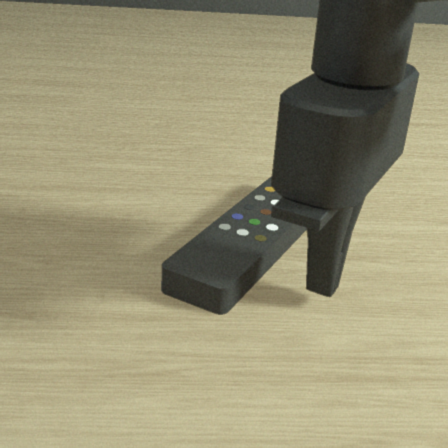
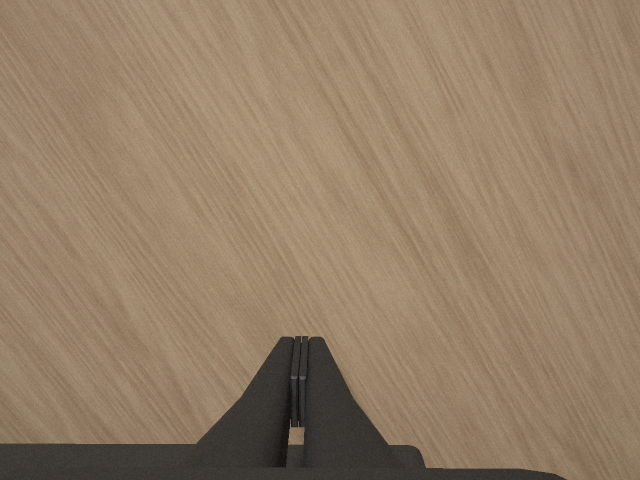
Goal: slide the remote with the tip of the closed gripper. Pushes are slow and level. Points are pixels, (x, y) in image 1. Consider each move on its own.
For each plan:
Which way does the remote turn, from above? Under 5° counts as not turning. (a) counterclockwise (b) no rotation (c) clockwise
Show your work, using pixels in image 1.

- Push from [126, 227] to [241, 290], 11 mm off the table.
Center of mass: [256, 231]
Looking along the push, its line passes 60 mm right of the center of mass.
Pushing on the right turns it counterclockwise.
Answer: a

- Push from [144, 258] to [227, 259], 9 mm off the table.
Center of mass: [256, 231]
Looking along the push, its line passes 34 mm right of the center of mass.
Pushing on the right turns it counterclockwise.
Answer: a

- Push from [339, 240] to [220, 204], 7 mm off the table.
Center of mass: [256, 231]
Looking along the push, its line passes 21 mm right of the center of mass.
Pushing on the right turns it counterclockwise.
Answer: a

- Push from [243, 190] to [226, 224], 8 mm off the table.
Center of mass: [256, 231]
Looking along the push, its line passes 20 mm right of the center of mass.
The fingertip meets that side 74° from head-on, so it slides along it, and the force ends up near the center of mass.
Answer: b

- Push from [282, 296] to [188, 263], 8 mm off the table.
Center of mass: [256, 231]
Looking along the push, its line passes 55 mm left of the center of mass.
Pushing on the left turns it clockwise.
Answer: c

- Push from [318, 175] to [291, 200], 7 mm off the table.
Center of mass: [256, 231]
The line of the push goes through the center of mass.
That leaves almost no lever to turn it.
Answer: b
